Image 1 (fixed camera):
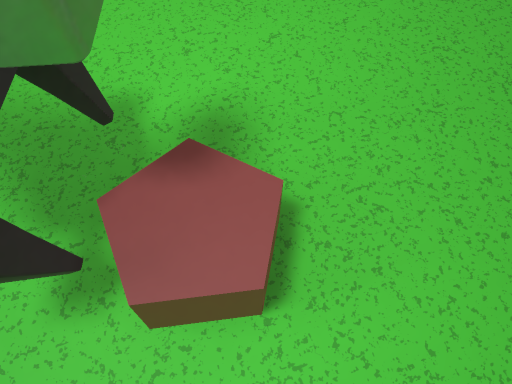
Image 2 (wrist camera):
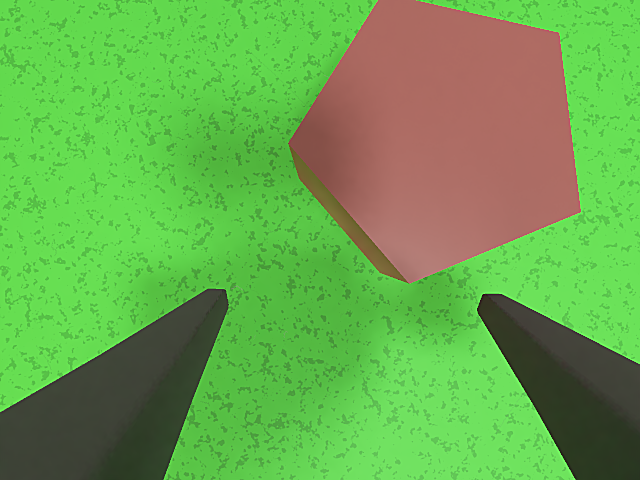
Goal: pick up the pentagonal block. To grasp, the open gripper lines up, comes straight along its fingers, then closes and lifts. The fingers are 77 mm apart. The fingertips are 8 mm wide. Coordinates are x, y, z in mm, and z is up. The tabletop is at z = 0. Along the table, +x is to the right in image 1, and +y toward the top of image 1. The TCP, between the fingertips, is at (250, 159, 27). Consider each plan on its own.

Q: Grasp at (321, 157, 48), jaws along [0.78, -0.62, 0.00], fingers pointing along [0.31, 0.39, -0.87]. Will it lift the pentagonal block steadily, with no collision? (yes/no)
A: no

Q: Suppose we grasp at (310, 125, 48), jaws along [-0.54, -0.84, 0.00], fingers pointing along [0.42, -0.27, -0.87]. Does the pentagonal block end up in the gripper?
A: No

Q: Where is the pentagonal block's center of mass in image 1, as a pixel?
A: (197, 234)

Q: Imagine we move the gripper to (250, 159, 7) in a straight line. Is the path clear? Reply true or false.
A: true

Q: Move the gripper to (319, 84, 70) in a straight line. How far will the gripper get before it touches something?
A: All the way

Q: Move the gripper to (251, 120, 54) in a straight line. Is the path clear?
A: Yes.
